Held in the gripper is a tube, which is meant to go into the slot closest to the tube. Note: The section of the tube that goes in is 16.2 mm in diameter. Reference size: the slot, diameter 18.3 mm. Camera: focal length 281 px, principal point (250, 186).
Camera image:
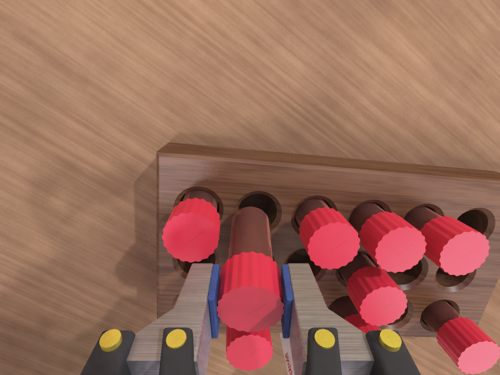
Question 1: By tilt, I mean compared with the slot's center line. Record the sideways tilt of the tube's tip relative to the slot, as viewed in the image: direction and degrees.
Right, 5°
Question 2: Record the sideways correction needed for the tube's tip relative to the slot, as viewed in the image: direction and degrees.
Left, 5°
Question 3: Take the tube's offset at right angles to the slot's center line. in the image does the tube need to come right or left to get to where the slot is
right
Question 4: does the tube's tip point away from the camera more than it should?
no
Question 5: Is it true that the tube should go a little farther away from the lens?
No
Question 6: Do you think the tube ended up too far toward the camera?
No
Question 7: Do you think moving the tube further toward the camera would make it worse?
No
